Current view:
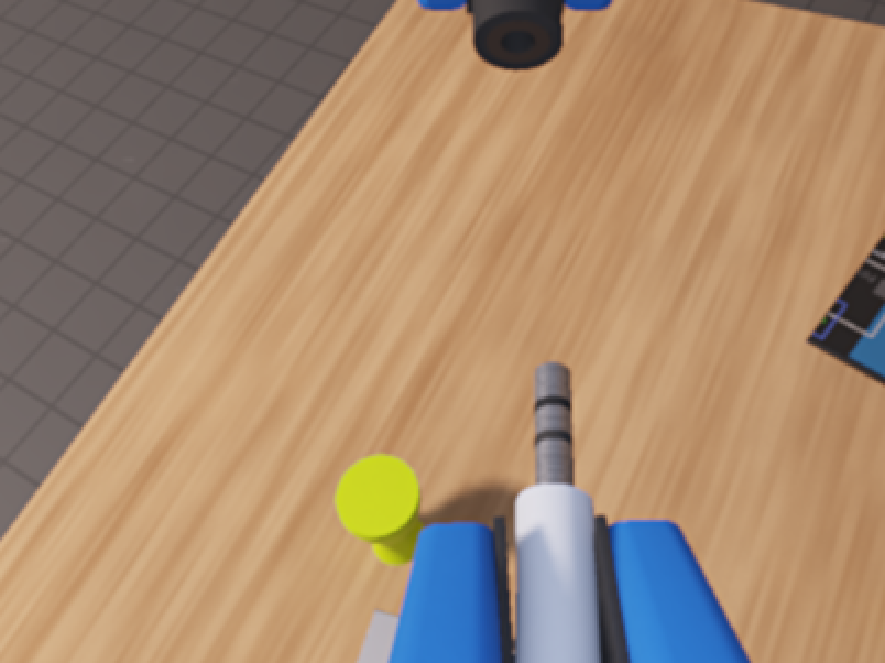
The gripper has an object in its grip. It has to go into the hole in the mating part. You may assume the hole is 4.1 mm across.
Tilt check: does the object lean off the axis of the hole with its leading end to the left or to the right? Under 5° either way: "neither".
neither
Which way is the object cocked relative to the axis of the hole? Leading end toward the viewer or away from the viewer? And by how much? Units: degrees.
away, 11°
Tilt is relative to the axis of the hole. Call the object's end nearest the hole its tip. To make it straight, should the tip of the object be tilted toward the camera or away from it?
The tip should be tilted 11° toward the camera.
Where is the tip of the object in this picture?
(552, 368)
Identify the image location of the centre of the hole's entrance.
(518, 41)
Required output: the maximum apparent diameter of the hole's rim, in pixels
35 px
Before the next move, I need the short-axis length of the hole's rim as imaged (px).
23 px
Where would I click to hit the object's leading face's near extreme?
(552, 361)
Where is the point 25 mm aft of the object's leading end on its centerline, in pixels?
(557, 632)
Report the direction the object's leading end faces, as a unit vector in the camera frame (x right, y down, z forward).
[0.06, -0.68, 0.73]
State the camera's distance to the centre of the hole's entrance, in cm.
13.0 cm
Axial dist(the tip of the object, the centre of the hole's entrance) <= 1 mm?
no
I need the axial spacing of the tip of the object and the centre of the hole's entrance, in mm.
41.0 mm
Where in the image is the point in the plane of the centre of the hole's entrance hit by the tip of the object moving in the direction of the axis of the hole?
(538, 43)
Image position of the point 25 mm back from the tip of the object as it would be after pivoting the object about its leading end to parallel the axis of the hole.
(564, 652)
